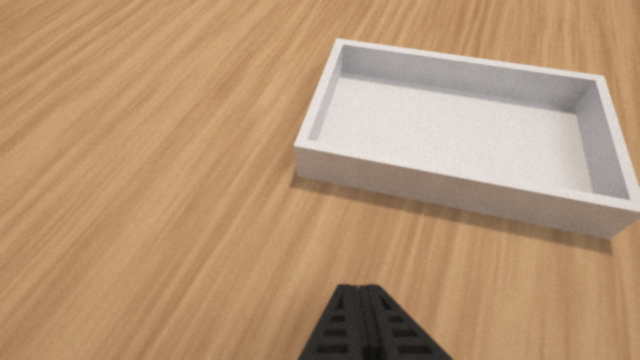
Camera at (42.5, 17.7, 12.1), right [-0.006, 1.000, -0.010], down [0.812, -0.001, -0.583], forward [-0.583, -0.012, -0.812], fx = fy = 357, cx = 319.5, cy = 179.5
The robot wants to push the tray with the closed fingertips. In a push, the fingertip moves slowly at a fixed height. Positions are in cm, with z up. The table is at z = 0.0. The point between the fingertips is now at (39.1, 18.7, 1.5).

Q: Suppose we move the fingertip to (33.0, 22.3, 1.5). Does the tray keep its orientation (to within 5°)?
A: Yes.

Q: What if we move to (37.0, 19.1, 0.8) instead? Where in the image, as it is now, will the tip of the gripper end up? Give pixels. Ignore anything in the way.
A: (363, 240)

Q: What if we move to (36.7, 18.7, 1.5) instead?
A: (354, 224)
